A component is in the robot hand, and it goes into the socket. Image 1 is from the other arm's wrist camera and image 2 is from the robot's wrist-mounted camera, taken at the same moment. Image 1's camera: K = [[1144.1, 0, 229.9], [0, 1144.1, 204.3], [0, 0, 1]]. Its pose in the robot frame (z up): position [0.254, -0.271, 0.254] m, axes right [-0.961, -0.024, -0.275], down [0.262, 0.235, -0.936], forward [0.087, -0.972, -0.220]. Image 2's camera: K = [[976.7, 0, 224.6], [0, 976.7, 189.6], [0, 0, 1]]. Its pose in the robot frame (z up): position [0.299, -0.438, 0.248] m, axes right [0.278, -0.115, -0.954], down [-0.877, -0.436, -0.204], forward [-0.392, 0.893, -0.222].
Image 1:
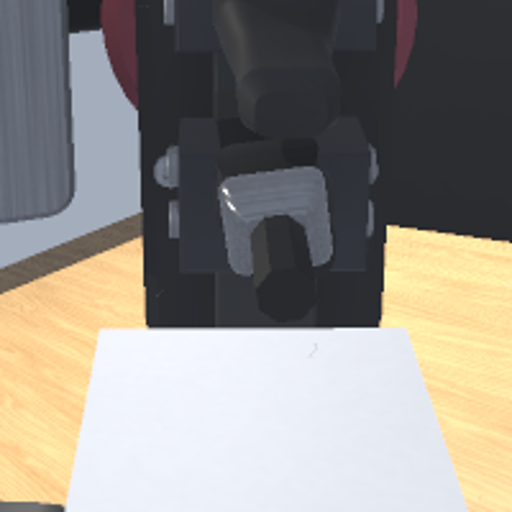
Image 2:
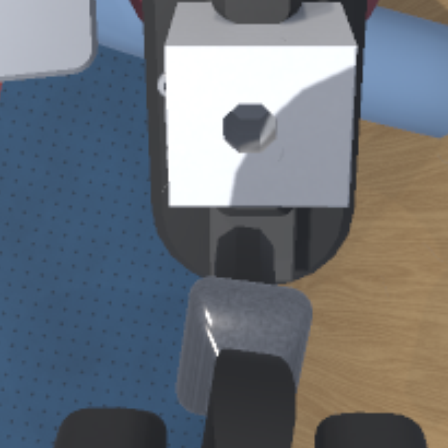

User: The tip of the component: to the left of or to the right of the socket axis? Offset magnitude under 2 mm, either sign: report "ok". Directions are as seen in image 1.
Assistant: Right
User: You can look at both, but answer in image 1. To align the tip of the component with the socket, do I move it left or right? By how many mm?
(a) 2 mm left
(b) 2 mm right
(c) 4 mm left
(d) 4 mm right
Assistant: c
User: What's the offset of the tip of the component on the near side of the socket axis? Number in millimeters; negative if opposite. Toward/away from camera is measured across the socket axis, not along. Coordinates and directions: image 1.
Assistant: 0
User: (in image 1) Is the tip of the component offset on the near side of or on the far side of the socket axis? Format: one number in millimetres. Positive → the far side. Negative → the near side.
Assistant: 0
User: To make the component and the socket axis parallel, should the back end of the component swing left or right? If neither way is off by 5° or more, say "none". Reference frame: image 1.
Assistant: none
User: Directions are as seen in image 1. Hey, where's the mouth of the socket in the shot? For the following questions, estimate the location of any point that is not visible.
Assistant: [249, 453]
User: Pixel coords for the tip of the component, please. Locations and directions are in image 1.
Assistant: [286, 295]
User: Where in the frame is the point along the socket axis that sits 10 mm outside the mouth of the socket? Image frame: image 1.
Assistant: [245, 375]
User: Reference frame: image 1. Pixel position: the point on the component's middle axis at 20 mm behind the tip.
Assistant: [274, 206]
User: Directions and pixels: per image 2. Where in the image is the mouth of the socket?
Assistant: [249, 128]
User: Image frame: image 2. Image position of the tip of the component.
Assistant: [244, 250]
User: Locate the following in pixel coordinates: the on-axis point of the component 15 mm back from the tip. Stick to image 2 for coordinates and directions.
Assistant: [243, 339]
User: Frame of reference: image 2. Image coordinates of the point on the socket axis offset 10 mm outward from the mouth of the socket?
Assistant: [249, 162]
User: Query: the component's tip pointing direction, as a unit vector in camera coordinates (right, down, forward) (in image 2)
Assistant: [0.02, -0.40, 0.92]
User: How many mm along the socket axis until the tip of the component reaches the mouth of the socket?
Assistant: 22 mm
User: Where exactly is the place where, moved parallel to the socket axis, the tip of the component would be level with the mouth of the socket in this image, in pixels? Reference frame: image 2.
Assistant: [245, 160]
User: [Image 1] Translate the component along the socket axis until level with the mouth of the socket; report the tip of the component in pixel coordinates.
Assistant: [307, 446]
